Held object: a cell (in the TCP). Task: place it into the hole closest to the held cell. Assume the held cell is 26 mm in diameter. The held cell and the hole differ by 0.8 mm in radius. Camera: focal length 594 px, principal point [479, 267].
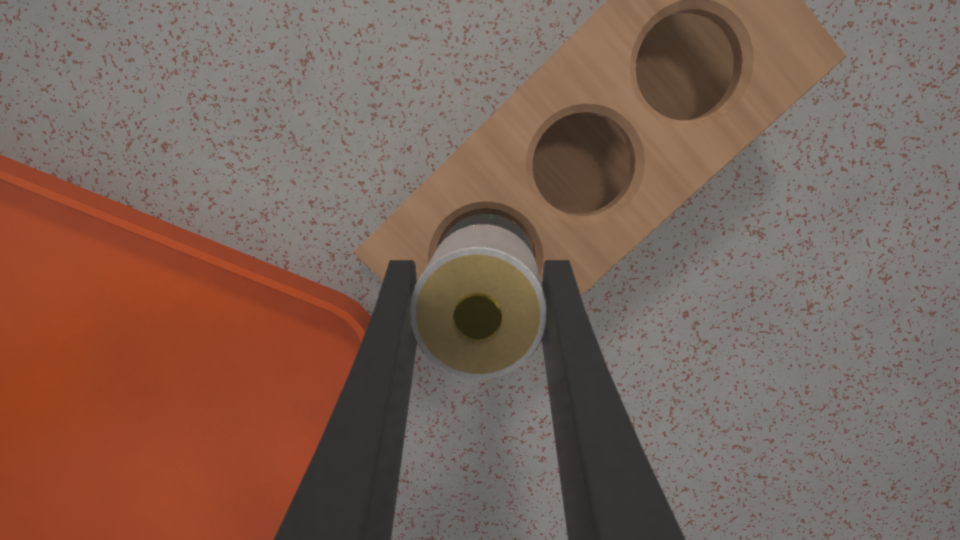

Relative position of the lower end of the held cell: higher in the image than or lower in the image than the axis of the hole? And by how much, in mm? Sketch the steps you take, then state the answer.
Tip at [485, 261], hole at [485, 259]
Gap along the axis ≈ 2.2 mm
Pushed straight in, it lands at [485, 259]
Its miss has a component of 0.7 px toward the bottom of the picture
Scale that way ≈ 3.59 px/mm
Offset = 0.7 / 3.59 = 0.2 mm
Answer: Lower, 0.2 mm
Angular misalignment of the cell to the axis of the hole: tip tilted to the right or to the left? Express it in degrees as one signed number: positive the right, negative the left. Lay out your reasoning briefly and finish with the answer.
Tip at [485, 261]
50 mm back along its center line: [477, 315]
If it were straight, that would be at [488, 316]
The difference has a component of 10.8 px to the left
At about 5.34 px/mm, that's 10.8 / 5.34 = 2.0 mm
Its back end leans asin(2.0 / 50) = 2° that way, so its tip points to the right
Answer: 2
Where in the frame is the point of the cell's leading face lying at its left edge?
[437, 261]
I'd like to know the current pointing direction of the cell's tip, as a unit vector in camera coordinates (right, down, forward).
[0.04, -0.21, 0.98]
